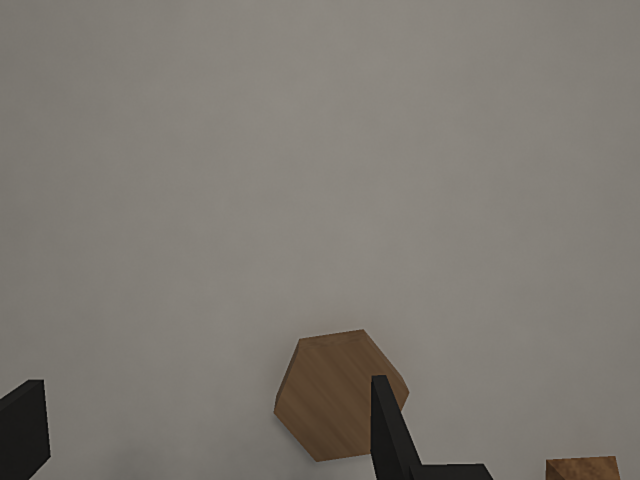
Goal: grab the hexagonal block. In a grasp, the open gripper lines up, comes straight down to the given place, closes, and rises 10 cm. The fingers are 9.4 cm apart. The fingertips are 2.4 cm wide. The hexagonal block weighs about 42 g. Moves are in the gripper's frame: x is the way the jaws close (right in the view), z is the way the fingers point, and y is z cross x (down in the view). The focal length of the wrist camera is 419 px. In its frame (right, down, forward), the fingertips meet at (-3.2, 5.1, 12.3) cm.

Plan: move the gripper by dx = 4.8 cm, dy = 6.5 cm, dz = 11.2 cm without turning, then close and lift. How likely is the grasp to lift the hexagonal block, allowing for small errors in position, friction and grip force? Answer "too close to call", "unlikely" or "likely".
likely

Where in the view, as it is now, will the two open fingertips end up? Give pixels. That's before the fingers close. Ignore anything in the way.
(261, 414) and (422, 412)

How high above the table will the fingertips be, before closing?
0.7 cm

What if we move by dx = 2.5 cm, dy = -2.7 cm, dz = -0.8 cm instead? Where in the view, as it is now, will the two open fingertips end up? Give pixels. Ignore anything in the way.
(118, 337) and (469, 334)

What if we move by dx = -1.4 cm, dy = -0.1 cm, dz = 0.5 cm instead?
(11, 404) and (321, 400)

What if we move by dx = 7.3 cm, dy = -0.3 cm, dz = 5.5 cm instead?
(303, 337) and (521, 335)

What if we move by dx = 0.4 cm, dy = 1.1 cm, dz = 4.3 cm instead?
(129, 384) and (365, 381)

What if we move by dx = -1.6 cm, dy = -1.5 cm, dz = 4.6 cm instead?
(77, 319) and (315, 317)

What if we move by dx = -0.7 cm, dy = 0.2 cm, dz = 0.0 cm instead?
(26, 422) and (348, 417)

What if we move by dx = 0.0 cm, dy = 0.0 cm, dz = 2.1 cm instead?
(87, 383) and (361, 379)

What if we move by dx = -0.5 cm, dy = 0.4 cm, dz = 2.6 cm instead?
(82, 387) and (347, 384)
